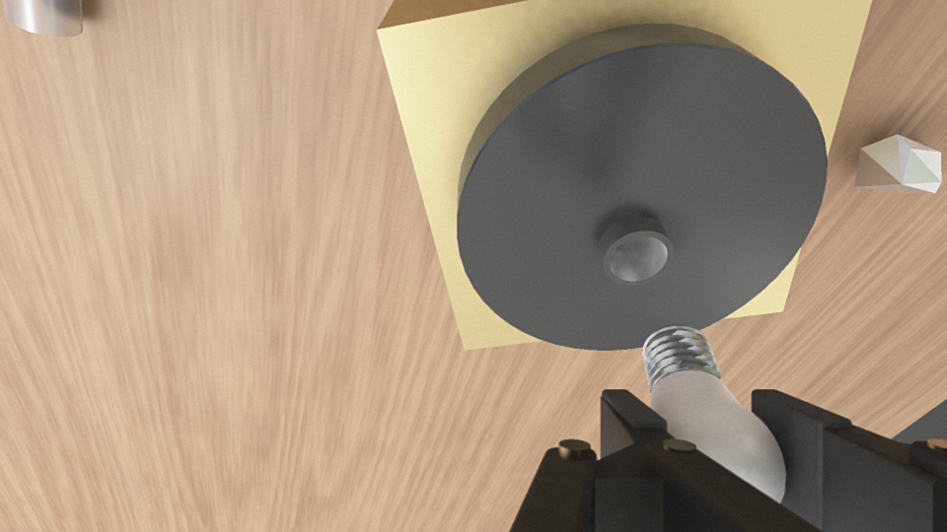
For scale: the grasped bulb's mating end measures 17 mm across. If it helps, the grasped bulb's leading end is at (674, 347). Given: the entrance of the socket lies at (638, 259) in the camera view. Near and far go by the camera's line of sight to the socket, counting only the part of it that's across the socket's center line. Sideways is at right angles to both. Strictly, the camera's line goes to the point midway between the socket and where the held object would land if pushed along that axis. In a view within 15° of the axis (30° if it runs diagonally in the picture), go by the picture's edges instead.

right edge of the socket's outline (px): (666, 248)
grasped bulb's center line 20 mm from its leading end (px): (690, 406)
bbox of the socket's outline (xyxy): [610, 236, 667, 281]
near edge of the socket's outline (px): (629, 239)
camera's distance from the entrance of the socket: 17.0 cm
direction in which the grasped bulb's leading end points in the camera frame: [0.15, -0.55, 0.82]
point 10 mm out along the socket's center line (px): (647, 279)

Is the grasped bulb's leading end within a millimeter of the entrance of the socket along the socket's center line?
no
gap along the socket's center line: 37.0 mm
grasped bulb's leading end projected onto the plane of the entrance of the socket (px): (638, 261)
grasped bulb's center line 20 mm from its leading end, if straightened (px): (702, 410)

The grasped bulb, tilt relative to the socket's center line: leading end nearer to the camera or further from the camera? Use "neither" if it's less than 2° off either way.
further

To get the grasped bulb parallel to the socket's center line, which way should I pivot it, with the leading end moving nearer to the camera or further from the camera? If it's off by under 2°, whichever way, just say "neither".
nearer

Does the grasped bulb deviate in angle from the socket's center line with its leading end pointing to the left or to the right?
right

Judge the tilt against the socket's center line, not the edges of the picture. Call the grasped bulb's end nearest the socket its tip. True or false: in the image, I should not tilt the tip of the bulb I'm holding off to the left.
False

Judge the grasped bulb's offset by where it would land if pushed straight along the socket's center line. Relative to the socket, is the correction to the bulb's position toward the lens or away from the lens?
Toward the lens
